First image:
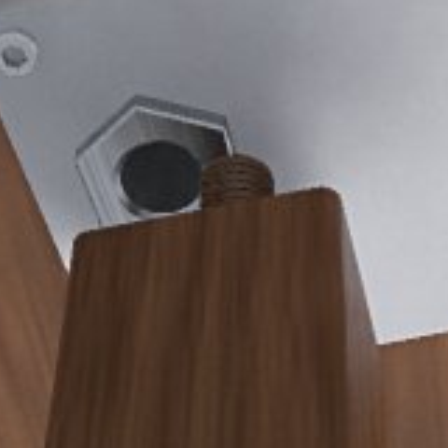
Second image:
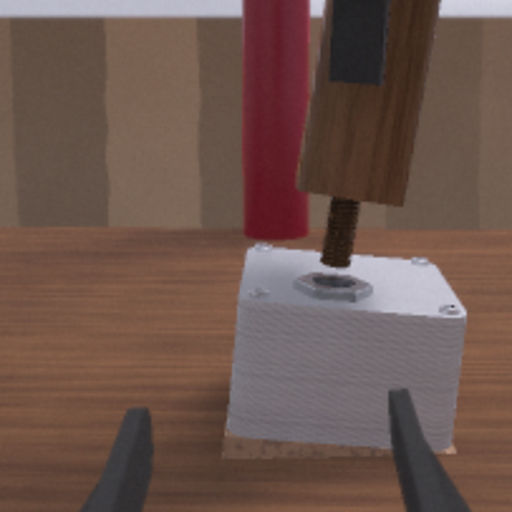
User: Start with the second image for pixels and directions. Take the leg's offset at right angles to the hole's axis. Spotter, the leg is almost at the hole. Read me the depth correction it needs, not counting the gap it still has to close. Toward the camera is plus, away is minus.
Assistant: +10.4 mm
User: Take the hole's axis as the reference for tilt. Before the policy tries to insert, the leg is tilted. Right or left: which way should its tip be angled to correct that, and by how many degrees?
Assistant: Right, 3.9 degrees
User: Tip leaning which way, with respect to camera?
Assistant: Away from the camera.
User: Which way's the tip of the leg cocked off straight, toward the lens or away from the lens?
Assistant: Away
